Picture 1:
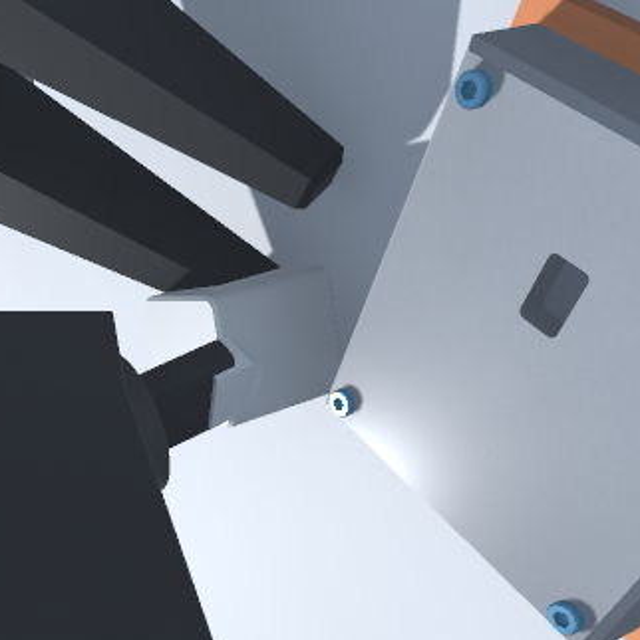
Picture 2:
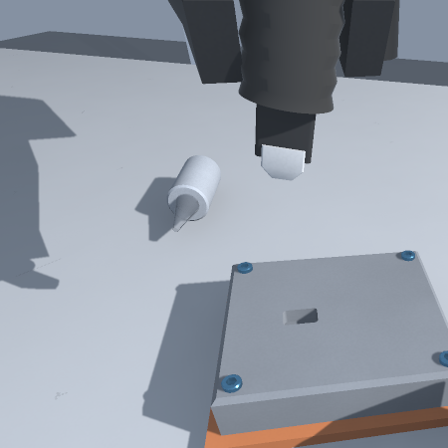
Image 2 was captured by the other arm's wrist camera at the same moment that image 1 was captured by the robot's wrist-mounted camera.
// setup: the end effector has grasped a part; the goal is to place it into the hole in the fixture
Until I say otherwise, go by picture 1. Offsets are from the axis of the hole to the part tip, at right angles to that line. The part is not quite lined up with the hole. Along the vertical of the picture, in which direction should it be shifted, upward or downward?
Downward

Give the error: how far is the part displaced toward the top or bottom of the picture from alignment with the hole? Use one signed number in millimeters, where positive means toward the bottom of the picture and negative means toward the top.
-3 mm
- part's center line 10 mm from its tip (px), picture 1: (189, 396)
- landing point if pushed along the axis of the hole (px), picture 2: (300, 325)
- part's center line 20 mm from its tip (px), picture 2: (287, 92)
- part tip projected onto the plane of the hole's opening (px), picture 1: (529, 279)

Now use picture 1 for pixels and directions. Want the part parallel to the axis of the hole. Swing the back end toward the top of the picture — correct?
yes

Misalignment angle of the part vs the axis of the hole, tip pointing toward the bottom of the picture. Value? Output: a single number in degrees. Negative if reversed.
-7
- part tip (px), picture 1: (254, 366)

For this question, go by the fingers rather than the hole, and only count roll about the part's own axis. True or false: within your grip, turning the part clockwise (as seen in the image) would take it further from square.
True

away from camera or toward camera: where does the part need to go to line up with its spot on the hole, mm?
toward camera, 3 mm

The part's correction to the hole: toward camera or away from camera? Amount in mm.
Toward camera, 3 mm.
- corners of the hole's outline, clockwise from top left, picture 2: (282, 310), (316, 307), (318, 322), (282, 325)
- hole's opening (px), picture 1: (552, 296)
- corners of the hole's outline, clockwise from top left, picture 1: (552, 250), (592, 277), (553, 341), (517, 313)
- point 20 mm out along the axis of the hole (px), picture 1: (453, 329)
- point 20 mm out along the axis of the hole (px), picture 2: (294, 267)
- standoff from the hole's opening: 51 mm

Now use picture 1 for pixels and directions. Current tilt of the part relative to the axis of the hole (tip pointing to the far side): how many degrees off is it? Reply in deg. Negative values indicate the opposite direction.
-8

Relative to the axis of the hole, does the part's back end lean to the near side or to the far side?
far side
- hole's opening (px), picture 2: (300, 316)
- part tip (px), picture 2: (282, 176)
